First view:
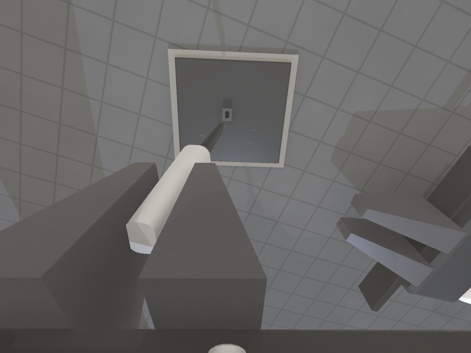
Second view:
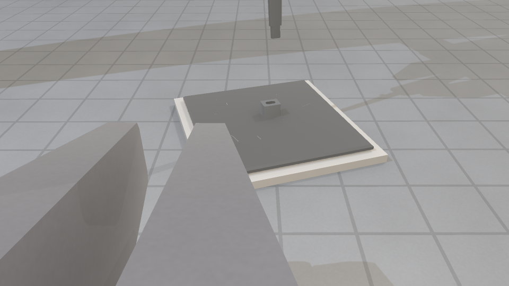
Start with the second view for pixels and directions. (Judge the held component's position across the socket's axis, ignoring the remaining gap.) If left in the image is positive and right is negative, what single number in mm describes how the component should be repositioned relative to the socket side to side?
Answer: +1.6 mm
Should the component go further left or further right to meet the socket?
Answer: left
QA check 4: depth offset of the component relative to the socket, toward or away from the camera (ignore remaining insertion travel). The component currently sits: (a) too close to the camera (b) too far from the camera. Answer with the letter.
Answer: b
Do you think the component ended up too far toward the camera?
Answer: No
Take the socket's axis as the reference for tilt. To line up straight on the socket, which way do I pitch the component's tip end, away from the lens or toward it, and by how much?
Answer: Away from the lens, 9°
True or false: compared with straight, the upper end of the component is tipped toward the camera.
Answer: False
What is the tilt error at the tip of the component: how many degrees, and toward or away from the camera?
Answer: 9° toward the camera
